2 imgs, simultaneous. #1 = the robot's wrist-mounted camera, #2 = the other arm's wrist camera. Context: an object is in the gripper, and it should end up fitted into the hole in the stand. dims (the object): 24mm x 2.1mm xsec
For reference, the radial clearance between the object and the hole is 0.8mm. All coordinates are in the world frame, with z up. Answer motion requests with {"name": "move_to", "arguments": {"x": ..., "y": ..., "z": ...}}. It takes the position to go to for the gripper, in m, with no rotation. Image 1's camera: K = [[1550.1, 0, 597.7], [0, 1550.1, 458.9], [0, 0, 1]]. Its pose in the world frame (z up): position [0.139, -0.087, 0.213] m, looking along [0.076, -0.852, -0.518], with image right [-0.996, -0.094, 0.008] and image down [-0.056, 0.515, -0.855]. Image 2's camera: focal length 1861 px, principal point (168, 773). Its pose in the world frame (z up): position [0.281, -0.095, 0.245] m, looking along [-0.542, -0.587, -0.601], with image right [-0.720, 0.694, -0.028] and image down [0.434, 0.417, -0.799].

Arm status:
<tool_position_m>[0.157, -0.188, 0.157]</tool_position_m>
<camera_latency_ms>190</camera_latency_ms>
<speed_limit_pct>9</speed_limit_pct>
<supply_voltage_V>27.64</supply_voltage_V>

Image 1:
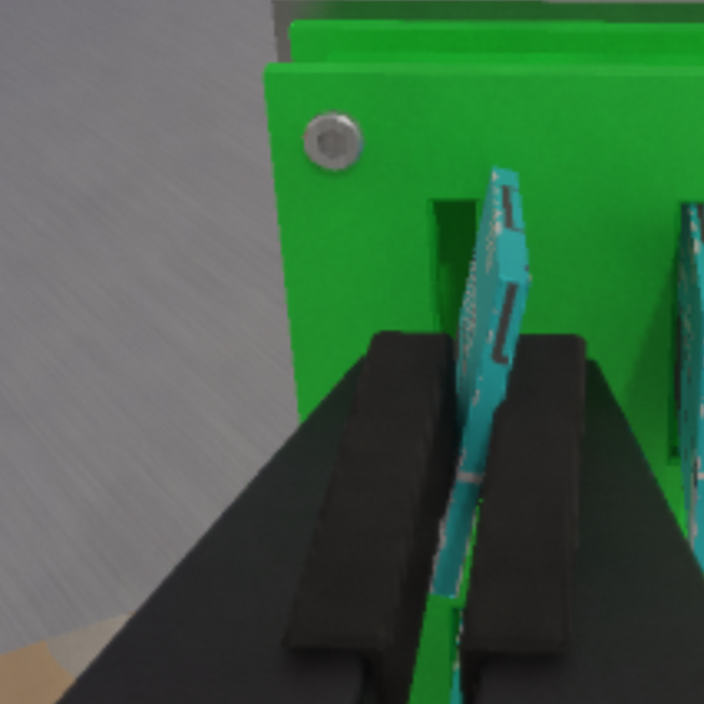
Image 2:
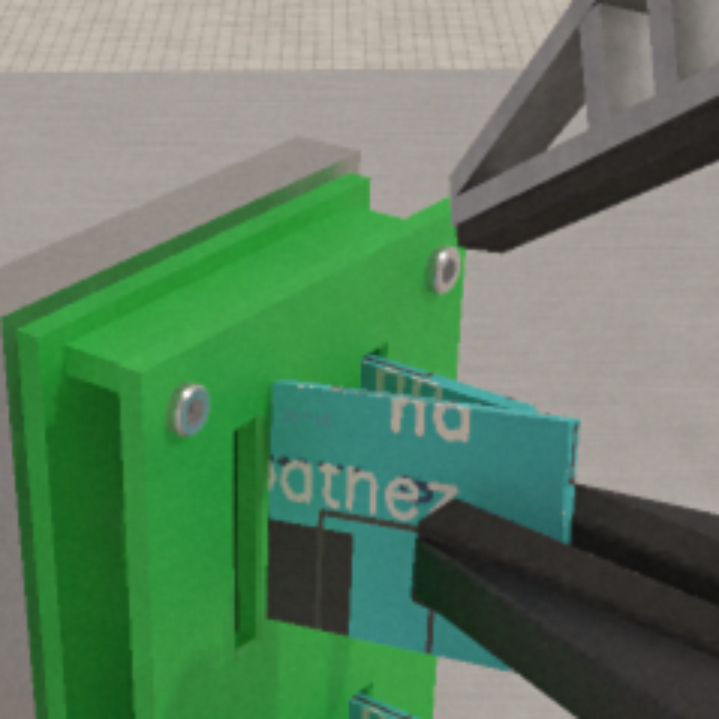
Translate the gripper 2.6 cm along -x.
{"name": "move_to", "arguments": {"x": 0.131, "y": -0.188, "z": 0.157}}
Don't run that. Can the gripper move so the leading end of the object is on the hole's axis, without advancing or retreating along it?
{"name": "move_to", "arguments": {"x": 0.159, "y": -0.188, "z": 0.153}}
